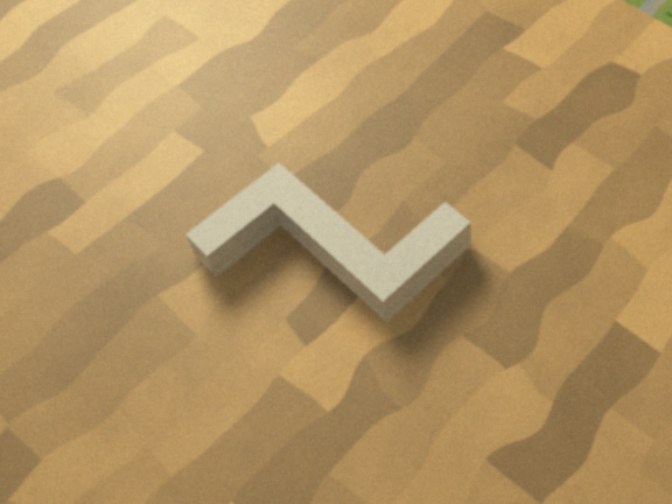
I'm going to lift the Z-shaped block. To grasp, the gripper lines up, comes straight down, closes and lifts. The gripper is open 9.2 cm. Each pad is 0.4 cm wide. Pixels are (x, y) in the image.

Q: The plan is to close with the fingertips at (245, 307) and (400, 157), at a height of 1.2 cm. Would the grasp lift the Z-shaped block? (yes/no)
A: yes
